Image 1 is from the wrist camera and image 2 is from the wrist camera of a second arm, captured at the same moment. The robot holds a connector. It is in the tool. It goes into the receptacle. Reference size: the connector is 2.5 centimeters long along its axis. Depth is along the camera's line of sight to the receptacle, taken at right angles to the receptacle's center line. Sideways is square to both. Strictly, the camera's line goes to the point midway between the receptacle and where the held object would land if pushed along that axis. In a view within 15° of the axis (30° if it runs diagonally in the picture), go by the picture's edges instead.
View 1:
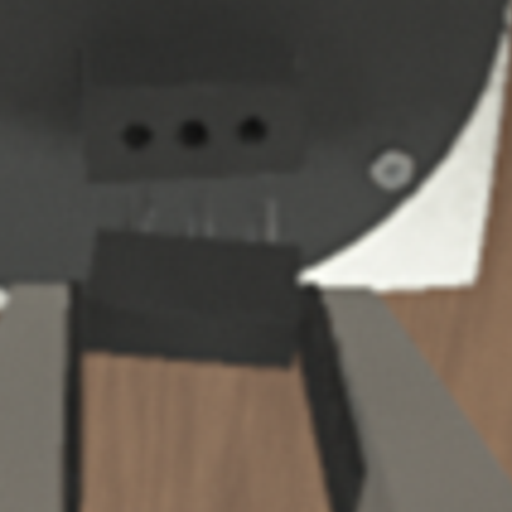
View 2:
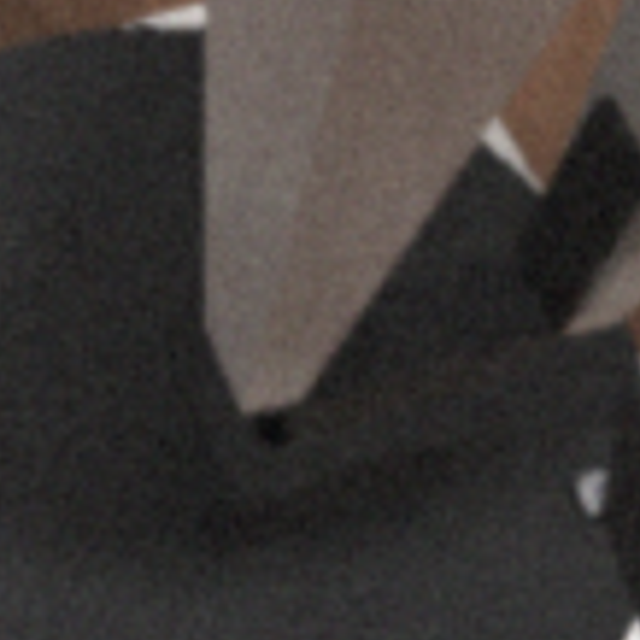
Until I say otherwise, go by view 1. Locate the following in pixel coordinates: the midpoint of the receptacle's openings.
(194, 134)

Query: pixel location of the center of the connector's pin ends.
(201, 199)

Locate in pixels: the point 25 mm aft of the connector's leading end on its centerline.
(190, 338)

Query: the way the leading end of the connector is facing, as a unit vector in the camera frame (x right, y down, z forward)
[0.10, -0.63, 0.77]

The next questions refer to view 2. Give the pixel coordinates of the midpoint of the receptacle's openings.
(334, 408)

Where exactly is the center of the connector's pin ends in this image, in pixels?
(375, 407)

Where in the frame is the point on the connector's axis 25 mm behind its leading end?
(420, 325)

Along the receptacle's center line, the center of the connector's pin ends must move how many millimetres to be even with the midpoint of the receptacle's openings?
8.7 mm

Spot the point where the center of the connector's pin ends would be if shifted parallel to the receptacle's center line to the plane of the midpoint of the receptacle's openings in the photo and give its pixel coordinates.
(356, 443)

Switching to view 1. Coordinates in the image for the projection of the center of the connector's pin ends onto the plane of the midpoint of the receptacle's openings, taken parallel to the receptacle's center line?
(196, 165)

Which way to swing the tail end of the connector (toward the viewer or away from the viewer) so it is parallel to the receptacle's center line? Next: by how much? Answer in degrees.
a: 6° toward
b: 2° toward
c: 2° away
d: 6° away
a

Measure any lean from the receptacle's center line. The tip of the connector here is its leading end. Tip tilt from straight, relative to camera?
6° toward the camera.

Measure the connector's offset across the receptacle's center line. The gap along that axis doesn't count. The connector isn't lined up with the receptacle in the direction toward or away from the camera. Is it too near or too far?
Too far

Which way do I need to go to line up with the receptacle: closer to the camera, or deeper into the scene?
Closer to the camera.

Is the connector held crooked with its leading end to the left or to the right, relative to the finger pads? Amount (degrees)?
right, 7°

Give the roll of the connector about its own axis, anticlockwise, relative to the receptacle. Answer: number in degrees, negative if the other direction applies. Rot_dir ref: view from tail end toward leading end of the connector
-4

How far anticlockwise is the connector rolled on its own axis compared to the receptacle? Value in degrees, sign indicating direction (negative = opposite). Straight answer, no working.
-4

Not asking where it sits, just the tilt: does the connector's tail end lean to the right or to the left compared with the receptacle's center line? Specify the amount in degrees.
left, 8°

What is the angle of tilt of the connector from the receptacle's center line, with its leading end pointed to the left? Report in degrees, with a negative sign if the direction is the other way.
-8
